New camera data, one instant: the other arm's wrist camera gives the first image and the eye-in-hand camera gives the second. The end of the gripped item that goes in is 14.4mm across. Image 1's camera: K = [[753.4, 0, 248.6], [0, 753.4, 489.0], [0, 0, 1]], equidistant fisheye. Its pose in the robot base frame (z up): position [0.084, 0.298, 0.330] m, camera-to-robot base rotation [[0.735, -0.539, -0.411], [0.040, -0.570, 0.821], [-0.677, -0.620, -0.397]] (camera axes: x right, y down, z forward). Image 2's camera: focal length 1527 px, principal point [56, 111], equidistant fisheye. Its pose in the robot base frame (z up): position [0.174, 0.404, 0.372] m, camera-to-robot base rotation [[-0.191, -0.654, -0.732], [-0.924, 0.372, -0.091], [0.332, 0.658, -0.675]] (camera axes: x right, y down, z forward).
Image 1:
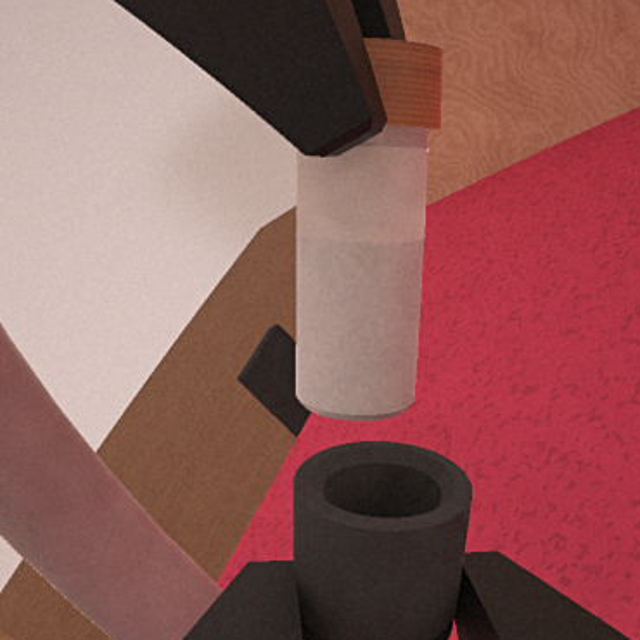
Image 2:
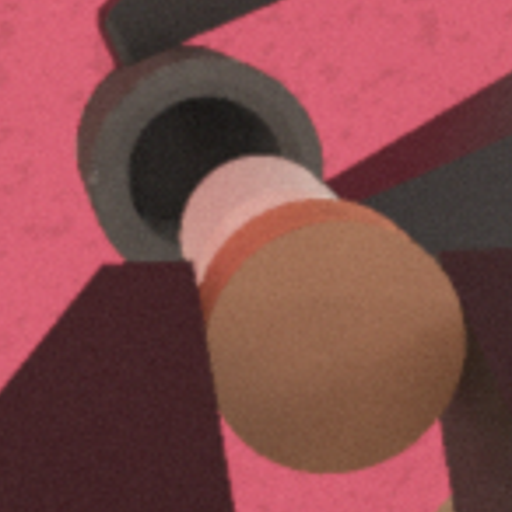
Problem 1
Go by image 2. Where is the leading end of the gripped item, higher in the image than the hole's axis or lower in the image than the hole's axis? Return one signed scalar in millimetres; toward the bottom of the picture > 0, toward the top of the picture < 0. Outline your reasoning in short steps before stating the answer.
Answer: Tip at [258, 232], hole at [208, 176]
Gap along the axis ≈ 11.6 mm
Pushed straight in, it lands at [237, 210]
Its miss has a component of 33.7 px toward the bottom of the picture
Scale that way ≈ 9.96 px/mm
Offset = 33.7 / 9.96 = 3.4 mm
Answer: 3.4
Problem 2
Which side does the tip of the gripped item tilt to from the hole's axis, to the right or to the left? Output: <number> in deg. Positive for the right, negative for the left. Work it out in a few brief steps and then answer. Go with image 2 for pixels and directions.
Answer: Tip at [258, 232]
30 mm back along its center line: [309, 308]
If it were straight, that would be at [331, 308]
The difference has a component of 22.0 px to the left
At about 13.48 px/mm, that's 22.0 / 13.48 = 1.6 mm
Its rear end leans asin(1.6 / 30) = 3° that way, so its tip points to the right
Answer: 3
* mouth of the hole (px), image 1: [383, 479]
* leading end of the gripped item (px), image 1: [354, 401]
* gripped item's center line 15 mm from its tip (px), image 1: [359, 279]
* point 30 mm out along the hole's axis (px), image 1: [393, 249]
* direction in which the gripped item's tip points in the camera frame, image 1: [0.01, 0.89, 0.45]
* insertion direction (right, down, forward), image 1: [0.03, 0.87, 0.49]
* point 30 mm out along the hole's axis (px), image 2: [263, 233]
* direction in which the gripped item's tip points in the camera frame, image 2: [0.01, -0.11, 0.99]
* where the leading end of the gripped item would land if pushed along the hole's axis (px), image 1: [351, 485]
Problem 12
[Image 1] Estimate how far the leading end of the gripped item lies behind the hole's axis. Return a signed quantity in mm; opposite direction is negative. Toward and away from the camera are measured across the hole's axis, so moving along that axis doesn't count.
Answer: -2.0
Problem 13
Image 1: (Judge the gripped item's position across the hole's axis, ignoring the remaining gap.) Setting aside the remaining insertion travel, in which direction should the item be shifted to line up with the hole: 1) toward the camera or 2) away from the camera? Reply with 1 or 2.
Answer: 2
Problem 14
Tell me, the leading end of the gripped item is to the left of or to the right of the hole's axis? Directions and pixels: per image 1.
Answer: left
